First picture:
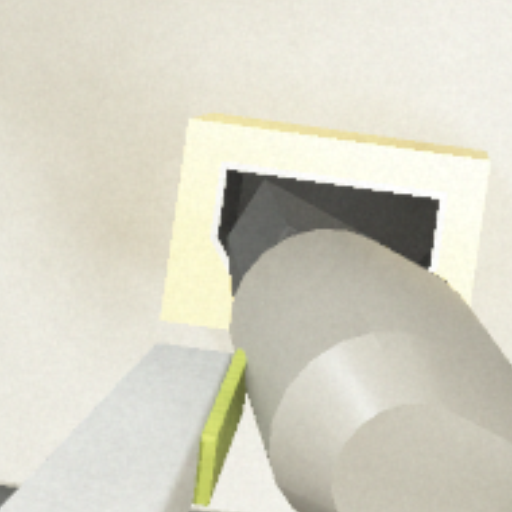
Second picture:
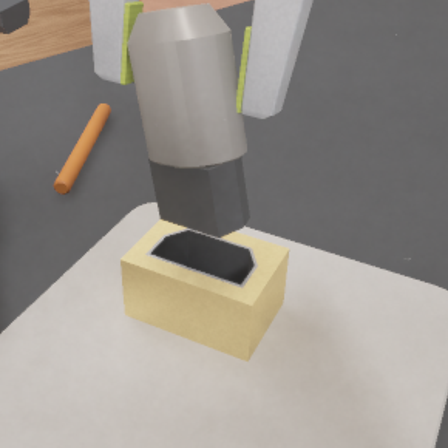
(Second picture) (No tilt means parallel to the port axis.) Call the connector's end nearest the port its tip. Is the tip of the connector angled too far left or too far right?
Too far right

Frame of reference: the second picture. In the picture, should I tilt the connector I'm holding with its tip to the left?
Yes

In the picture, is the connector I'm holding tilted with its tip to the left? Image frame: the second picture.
No

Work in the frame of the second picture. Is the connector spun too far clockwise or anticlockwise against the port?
clockwise

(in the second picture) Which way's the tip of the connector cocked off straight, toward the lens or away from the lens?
Toward

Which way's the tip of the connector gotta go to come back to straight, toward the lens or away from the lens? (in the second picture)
Away

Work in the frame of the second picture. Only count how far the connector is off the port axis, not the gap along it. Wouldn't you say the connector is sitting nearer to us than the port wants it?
No

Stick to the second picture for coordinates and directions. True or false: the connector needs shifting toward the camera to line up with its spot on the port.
True
